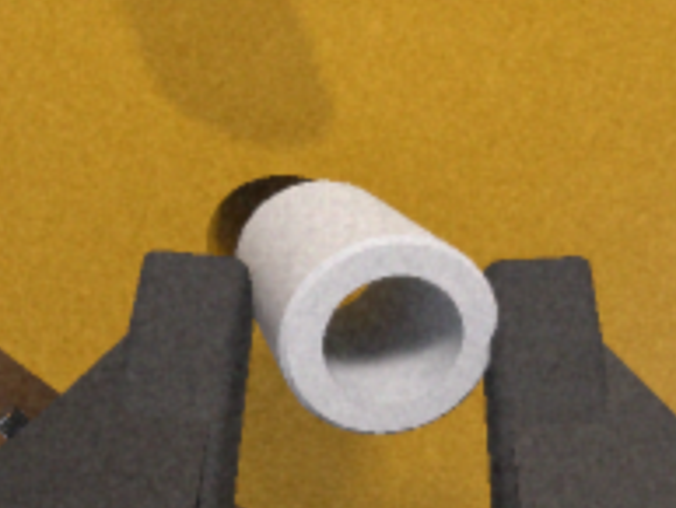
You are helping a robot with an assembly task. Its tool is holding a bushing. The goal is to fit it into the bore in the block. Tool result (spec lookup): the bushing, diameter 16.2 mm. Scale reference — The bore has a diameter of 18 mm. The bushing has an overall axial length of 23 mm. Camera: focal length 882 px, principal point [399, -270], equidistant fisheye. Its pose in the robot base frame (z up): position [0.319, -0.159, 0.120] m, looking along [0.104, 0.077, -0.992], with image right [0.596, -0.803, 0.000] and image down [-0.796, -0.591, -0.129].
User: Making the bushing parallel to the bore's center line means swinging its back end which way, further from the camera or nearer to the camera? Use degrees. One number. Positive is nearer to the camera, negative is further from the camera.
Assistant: -15

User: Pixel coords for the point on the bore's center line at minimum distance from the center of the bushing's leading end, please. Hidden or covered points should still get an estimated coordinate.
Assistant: [275, 297]

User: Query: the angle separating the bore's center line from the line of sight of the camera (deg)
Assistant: 27°

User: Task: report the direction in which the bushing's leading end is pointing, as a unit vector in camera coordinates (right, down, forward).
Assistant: [-0.30, 0.31, 0.90]

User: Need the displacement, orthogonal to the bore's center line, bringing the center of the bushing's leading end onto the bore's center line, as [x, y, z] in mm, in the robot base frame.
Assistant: [-6.1, 1.1, 0.0]

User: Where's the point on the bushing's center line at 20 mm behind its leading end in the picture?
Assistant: [383, 329]

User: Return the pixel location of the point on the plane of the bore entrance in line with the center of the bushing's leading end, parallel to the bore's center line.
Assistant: [330, 216]

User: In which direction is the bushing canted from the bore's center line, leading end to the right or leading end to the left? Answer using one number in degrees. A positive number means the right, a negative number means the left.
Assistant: -15

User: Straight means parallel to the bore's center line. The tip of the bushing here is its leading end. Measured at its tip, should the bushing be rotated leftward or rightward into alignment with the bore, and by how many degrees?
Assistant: Rightward, 15°

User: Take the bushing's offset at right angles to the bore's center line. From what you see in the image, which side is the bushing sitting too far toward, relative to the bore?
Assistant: The right

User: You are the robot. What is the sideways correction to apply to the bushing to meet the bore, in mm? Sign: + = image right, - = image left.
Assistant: -3.5 mm

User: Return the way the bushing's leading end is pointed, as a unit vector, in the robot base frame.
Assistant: [-0.33, 0.13, -0.93]

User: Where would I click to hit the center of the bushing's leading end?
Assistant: [322, 261]

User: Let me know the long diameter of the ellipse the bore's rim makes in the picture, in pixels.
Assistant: 169 px

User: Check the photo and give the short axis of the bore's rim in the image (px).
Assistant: 141 px

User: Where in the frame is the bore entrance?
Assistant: [289, 249]

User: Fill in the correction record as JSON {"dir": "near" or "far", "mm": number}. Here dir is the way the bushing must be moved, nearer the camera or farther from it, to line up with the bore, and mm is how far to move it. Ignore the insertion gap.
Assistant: {"dir": "far", "mm": 5.2}

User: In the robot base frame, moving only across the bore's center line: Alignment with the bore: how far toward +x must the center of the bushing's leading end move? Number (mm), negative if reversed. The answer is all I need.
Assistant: -6.1

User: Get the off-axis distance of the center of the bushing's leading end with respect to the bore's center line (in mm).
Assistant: 6.2 mm
